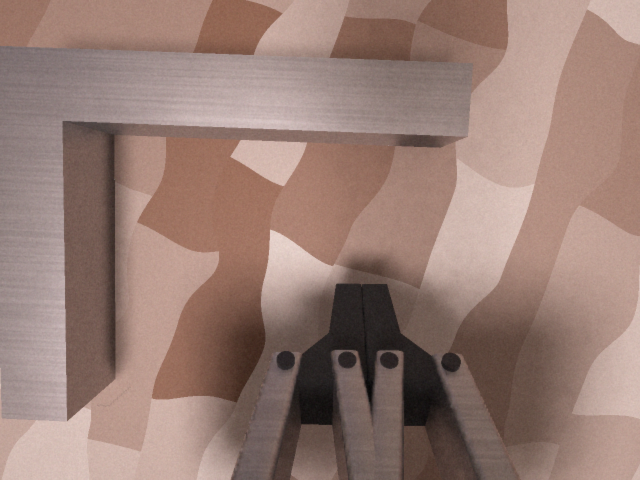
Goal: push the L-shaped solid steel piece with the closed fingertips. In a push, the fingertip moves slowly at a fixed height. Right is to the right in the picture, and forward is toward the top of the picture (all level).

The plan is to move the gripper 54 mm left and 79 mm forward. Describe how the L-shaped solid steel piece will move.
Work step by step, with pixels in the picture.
The push goes from (359, 309) to (177, 44).
In the picture, it goes mostly up.
The center of mass is at (167, 169).
The push's line passes right of the center of mass.
Pushing up, right of the center of mass, turns it counterclockwise.
Answer: It slides, and turns counterclockwise by about 30° (seen from above).
